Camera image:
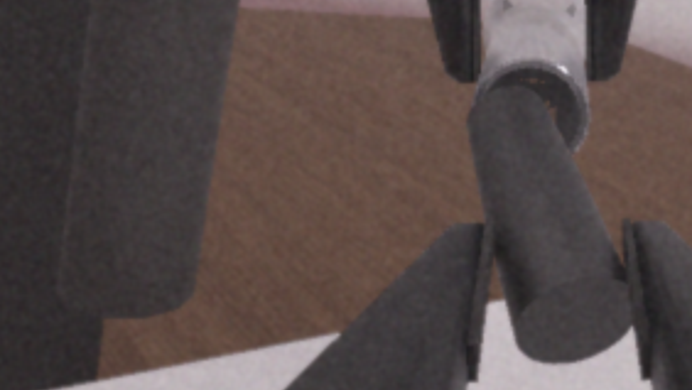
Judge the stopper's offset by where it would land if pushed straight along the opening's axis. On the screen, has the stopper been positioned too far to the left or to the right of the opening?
It has been positioned too far to the left.
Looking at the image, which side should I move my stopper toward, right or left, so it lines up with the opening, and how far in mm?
Right, 3.3 mm
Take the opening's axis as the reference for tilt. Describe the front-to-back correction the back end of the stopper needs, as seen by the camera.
Leaning toward the camera
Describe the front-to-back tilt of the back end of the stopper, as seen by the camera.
Leaning away from the camera
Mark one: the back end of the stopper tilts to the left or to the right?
right
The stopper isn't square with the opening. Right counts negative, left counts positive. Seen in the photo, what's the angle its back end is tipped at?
-18°
